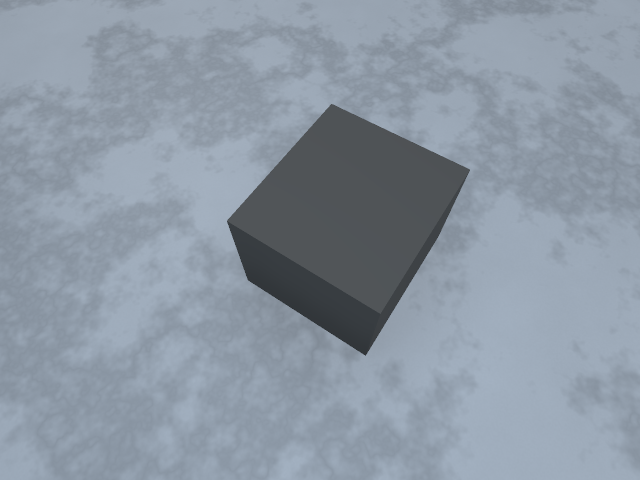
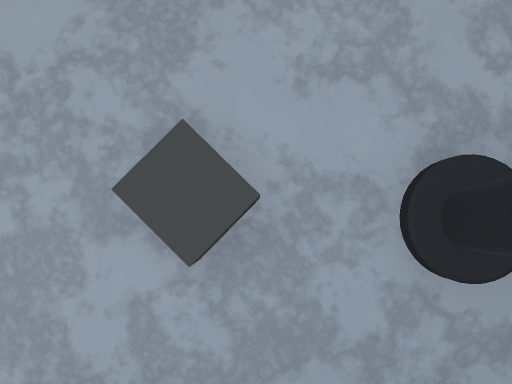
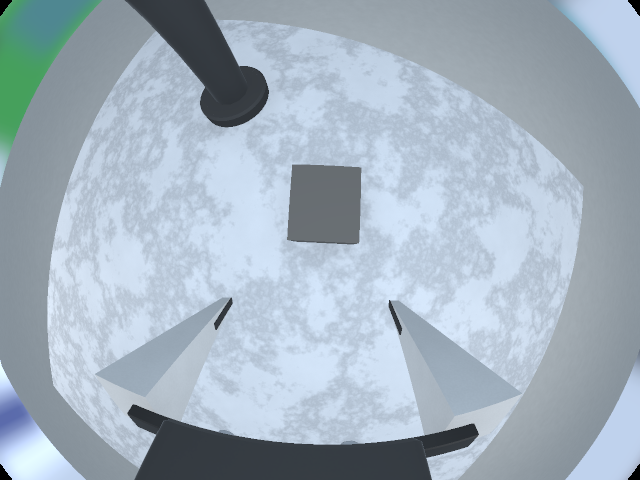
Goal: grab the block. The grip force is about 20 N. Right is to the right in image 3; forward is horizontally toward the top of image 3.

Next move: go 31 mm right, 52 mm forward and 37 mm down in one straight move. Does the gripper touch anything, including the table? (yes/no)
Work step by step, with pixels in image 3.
Path of the gripper's tip: (308, 303) to (353, 225)
Height above the table: 113 mm to 76 mm
Nothing is in the way.
Answer: no
